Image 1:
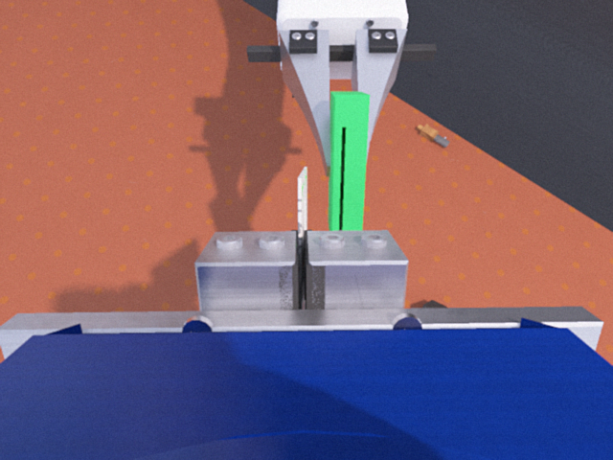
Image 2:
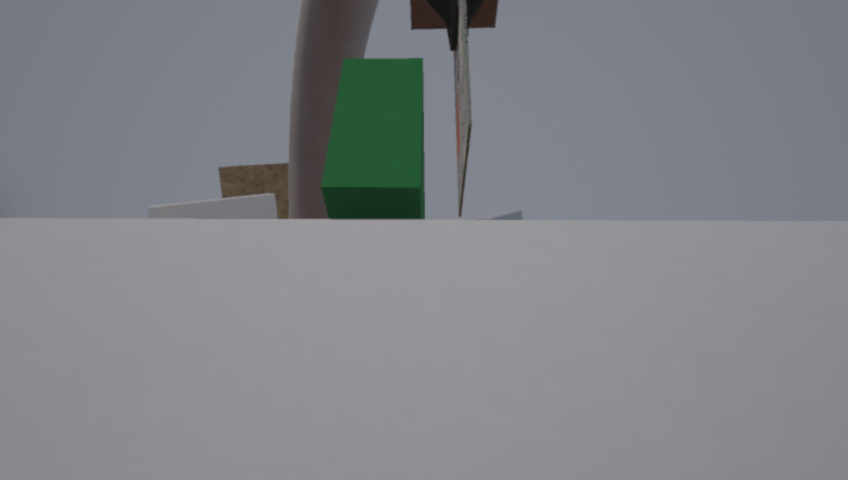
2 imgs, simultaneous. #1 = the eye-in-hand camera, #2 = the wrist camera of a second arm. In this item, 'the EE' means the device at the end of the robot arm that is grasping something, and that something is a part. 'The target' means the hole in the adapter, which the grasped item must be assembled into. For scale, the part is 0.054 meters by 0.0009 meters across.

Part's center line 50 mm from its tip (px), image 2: [459, 60]

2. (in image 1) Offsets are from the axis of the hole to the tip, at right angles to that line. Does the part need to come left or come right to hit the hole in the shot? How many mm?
Right, 19 mm

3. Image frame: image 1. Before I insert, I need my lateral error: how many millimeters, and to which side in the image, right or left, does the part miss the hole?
19 mm, left
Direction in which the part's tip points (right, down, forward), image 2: [0.00, 0.90, -0.43]
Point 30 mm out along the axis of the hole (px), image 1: [346, 203]
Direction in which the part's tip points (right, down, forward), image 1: [0.01, -0.20, 0.98]
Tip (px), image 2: [464, 177]

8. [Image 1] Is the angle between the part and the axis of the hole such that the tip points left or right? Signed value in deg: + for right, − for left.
-1.4
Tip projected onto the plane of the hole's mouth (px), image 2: [466, 222]

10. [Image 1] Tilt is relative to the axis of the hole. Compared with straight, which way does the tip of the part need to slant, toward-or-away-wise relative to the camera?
Toward the camera
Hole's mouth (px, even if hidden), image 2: [405, 189]
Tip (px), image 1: [306, 225]
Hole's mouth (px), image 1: [342, 184]
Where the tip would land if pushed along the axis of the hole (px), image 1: [306, 212]

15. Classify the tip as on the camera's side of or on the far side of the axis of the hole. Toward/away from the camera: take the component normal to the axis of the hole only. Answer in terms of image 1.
Far side

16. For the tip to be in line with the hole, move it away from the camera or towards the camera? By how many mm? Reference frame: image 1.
Towards, 13 mm

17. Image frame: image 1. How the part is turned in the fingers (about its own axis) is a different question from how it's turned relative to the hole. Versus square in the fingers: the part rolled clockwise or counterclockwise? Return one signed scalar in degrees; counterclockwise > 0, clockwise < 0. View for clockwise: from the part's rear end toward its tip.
-0.3
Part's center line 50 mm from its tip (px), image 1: [303, 252]
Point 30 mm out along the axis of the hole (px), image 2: [408, 117]
